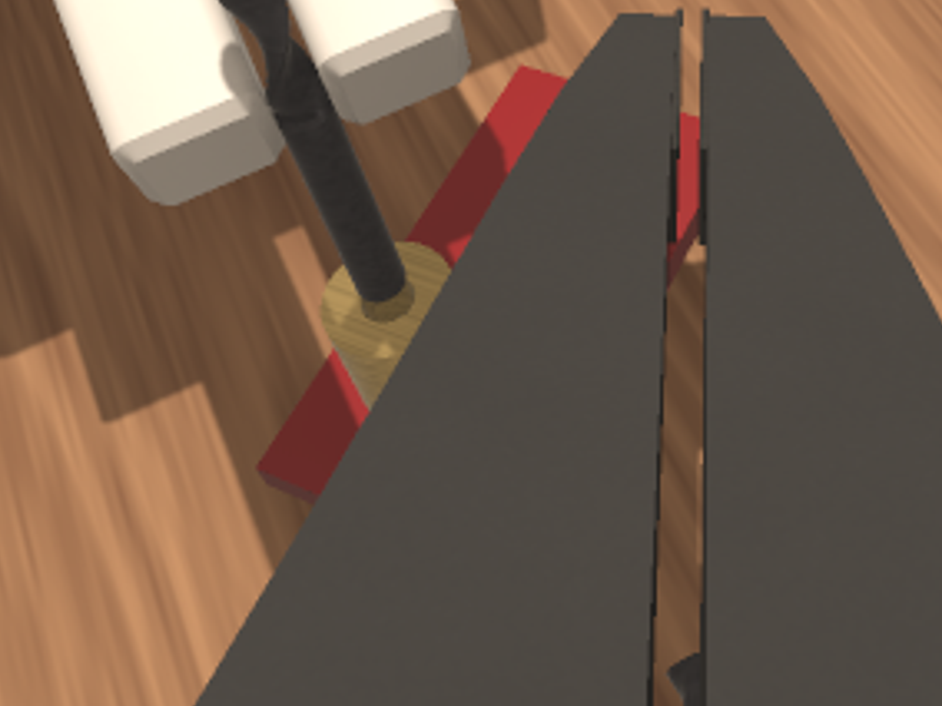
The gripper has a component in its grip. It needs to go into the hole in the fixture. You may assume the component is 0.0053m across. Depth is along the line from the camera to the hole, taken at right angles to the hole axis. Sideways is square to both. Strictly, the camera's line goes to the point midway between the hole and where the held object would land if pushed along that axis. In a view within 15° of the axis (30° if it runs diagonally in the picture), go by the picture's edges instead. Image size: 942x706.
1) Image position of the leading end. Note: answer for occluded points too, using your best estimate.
[382, 283]
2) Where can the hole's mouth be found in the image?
[387, 298]
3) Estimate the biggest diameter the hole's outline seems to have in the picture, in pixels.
55 px
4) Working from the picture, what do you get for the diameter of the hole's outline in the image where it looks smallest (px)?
44 px
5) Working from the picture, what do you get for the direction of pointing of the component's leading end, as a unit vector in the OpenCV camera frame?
[0.12, 0.65, 0.75]
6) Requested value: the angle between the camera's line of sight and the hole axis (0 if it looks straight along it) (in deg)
36°
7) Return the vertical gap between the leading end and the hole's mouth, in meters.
0.002 m
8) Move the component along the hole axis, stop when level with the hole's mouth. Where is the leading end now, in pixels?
[387, 293]
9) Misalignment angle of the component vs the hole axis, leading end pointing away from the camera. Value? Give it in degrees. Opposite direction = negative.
-1
